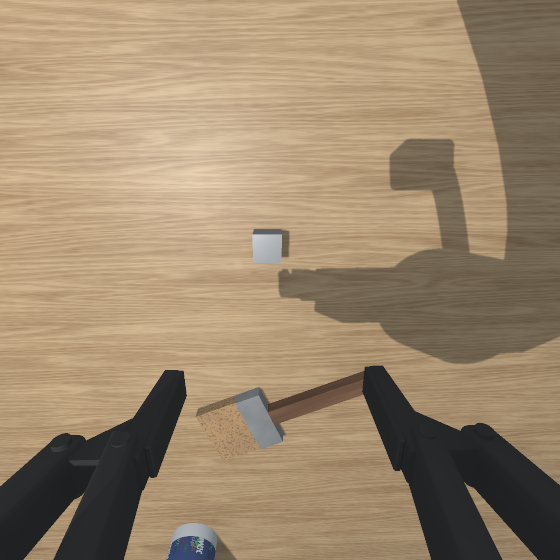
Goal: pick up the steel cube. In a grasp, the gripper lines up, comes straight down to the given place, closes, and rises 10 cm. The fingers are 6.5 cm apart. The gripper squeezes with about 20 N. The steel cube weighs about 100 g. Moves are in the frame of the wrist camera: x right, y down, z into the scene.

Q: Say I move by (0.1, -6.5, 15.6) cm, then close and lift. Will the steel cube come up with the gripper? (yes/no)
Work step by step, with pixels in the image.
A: Open fingertips: (241, 247) and (316, 246)
Their height above the table: 0.9 cm
Way in: clear.
The fingers overlap it by 1.5 cm from their tips.
Width at the pads: 2.3 cm
Once gripped, the pads press on it head-on.
Weight: about 100 g
Center of mass: (267, 245), 0.2 cm horizontally from the middle of where it's gripped
The pads can hold that.
Answer: yes
